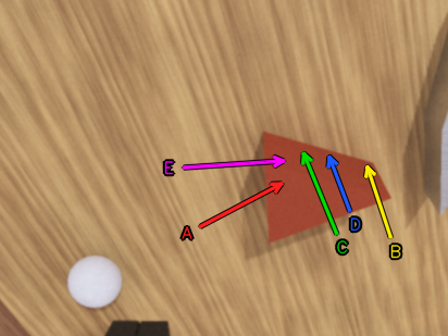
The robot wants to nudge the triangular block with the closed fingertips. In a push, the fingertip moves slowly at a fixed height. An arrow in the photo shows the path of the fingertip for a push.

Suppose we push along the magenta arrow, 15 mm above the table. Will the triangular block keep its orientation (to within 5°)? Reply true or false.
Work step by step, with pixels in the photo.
The push goes from (184, 167) to (283, 160).
In the photo, it goes mostly right.
The center of mass is at (304, 184). Projected to the push's height, it's at (302, 178).
The push's line passes above the center of mass.
Pushing right, above the center of mass, turns it clockwise.
Answer: false
